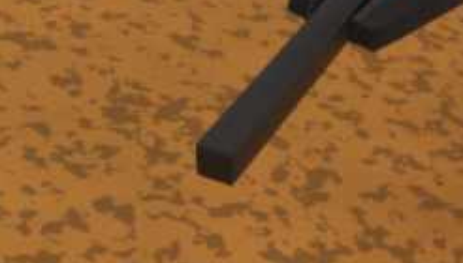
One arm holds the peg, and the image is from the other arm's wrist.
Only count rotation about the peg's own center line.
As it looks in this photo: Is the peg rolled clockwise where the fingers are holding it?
no
